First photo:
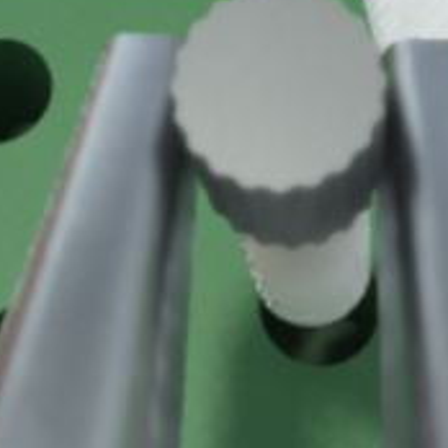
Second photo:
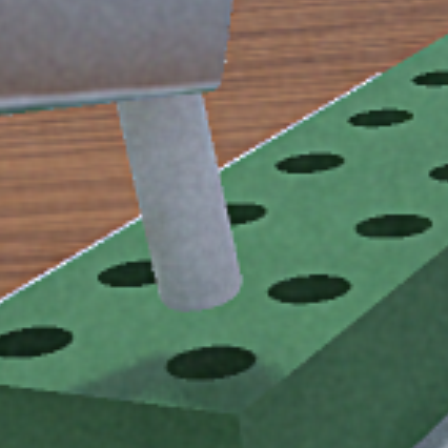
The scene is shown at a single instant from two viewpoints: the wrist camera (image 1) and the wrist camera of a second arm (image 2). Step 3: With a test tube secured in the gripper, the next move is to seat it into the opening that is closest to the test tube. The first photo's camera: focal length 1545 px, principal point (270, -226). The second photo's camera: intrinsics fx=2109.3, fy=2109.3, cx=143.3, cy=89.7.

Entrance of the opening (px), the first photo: (319, 302)
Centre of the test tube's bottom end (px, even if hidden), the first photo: (311, 266)
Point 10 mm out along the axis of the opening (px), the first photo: (321, 266)
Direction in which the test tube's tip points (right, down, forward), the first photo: [0.06, 0.49, 0.87]
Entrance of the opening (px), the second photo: (210, 362)
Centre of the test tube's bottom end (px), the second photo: (202, 295)
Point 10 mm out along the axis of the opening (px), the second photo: (202, 282)
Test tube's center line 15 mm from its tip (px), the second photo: (176, 176)
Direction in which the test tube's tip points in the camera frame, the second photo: [0.21, 0.94, 0.27]
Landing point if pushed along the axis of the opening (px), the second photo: (209, 359)
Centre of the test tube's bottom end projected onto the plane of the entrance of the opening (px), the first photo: (310, 295)
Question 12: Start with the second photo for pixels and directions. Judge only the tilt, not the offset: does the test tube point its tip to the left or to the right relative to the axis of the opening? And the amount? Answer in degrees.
6° right
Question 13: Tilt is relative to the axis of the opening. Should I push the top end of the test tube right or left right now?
Right
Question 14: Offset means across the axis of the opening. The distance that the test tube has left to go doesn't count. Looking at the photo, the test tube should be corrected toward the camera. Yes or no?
Yes
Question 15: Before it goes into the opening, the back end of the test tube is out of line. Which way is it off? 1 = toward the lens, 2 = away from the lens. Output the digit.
1
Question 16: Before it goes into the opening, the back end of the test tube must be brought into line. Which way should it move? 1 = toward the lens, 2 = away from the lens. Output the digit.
2
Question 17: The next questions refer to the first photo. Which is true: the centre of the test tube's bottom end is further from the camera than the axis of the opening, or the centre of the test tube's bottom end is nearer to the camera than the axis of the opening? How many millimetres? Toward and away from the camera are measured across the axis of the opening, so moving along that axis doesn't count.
0.6 mm further
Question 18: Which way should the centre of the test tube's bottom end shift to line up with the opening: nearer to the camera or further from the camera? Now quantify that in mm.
0.6 mm nearer
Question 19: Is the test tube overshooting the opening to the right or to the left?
left
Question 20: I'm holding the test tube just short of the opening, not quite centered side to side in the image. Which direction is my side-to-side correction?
Rightward.
